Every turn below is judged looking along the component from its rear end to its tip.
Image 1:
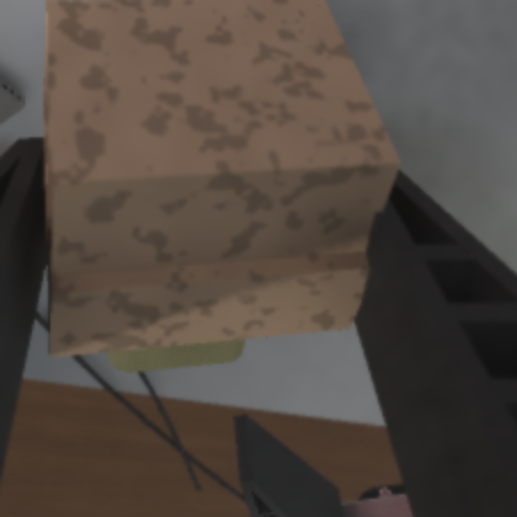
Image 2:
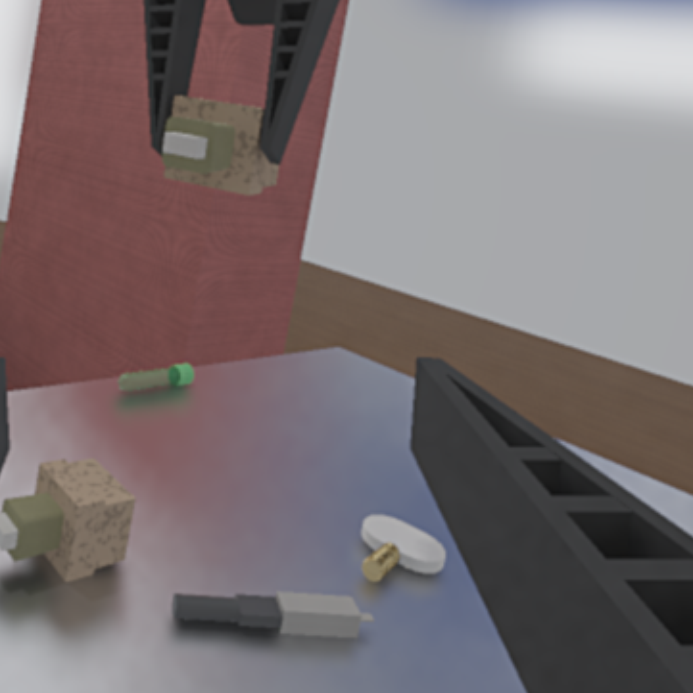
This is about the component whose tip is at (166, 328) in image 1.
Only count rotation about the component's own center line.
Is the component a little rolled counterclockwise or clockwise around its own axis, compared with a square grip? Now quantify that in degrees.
Counterclockwise, 8 deg

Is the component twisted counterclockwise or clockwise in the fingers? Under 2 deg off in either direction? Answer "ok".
Counterclockwise
